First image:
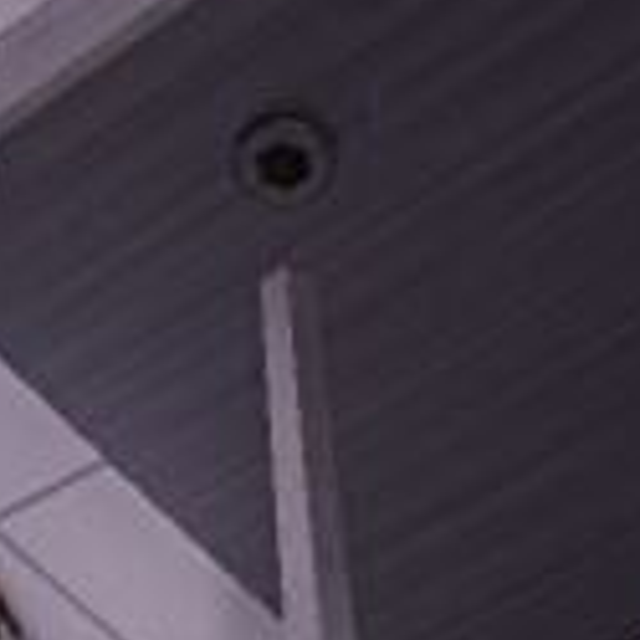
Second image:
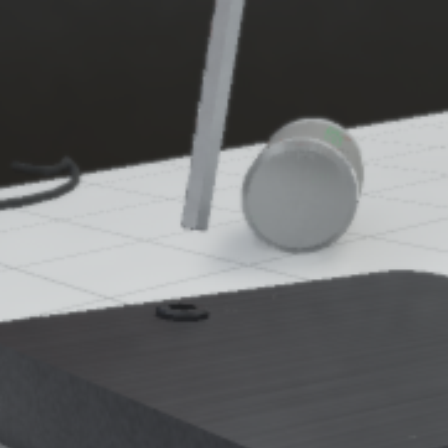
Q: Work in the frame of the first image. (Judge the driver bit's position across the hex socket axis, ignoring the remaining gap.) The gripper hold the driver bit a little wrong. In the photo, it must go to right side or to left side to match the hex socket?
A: Left side
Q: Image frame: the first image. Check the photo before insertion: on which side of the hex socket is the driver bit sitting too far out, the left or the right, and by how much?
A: The right, 1.5 mm
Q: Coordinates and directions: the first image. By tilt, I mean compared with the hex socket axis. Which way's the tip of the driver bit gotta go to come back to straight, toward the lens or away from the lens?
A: Toward
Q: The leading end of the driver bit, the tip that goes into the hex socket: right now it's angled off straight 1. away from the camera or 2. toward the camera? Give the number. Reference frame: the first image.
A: 1
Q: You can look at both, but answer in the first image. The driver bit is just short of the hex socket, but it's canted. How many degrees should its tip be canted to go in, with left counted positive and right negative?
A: -6°
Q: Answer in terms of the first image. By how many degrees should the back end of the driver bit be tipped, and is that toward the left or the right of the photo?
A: 6°, toward the left.
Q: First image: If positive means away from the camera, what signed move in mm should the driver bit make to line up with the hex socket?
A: -2.7 mm
